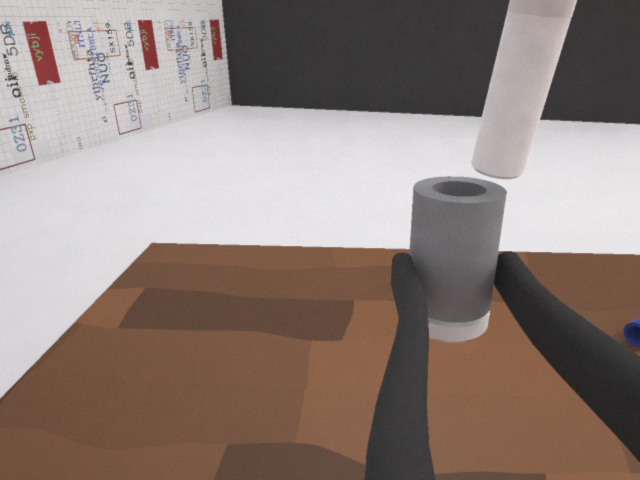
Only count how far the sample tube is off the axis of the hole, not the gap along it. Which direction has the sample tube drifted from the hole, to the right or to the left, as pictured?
It has drifted to the right.

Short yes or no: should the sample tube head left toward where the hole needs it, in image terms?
Yes

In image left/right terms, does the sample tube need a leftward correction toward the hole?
Yes

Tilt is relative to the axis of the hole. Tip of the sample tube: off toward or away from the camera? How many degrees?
Away, 7°

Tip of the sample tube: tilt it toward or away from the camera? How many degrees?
Toward, 7°

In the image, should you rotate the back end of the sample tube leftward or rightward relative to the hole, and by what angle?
Leftward, 7°

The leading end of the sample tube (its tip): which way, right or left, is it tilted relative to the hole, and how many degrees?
Left, 7°

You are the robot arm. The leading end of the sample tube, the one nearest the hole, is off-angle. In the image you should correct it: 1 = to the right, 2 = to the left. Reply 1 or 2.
1
